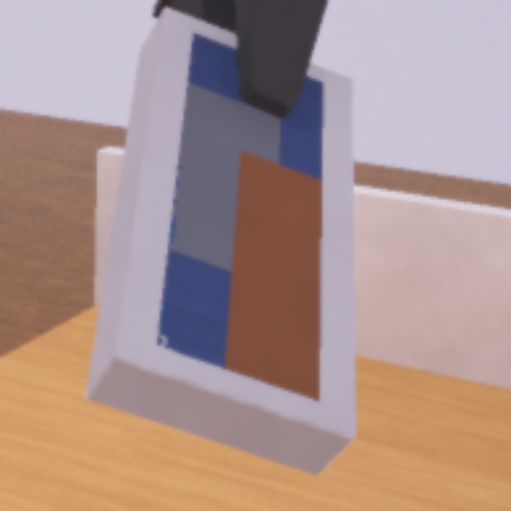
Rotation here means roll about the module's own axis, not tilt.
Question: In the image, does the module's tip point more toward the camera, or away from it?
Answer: Toward

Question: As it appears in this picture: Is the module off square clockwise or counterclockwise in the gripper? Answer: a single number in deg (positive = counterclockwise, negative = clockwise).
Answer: 4

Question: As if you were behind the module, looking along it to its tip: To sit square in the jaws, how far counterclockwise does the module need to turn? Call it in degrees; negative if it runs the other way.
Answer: 4

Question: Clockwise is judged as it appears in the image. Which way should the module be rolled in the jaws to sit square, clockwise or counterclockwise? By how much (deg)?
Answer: Clockwise, 4°
